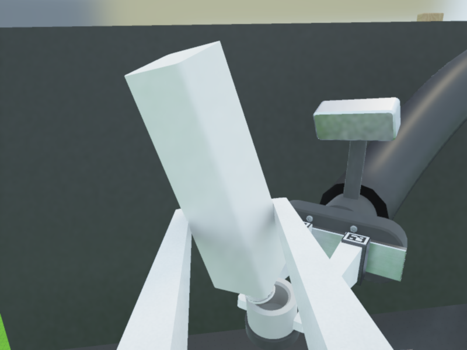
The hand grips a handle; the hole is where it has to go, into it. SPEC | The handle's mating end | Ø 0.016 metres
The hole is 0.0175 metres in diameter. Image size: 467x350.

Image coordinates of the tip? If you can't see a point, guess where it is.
[260, 292]

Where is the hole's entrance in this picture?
[270, 294]

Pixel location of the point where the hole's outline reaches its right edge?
[288, 294]

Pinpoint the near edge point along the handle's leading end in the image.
[260, 303]

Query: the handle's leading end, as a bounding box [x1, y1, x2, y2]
[246, 281, 274, 303]

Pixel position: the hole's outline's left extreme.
[253, 295]

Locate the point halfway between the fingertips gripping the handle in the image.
[231, 207]

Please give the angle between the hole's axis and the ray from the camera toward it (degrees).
43°

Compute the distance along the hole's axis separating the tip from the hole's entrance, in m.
0.0017 m

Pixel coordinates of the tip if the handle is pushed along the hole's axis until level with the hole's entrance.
[260, 294]

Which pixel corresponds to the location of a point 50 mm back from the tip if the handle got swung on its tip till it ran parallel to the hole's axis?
[254, 209]

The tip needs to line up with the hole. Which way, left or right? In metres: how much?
Right, 0.0052 m

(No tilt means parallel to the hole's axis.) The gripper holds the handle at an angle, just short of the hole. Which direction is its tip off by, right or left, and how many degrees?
Right, 12 degrees

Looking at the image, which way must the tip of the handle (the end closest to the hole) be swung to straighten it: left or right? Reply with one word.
left

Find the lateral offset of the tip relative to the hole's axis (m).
0.0052 m
